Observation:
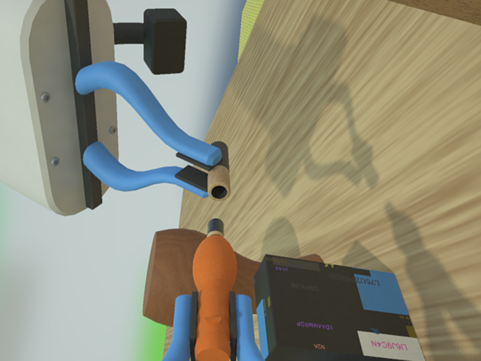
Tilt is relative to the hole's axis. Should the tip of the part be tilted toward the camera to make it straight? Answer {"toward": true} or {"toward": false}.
{"toward": true}

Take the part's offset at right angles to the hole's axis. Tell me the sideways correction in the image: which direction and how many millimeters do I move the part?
Right, 1.5 mm

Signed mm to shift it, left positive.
-1.5 mm
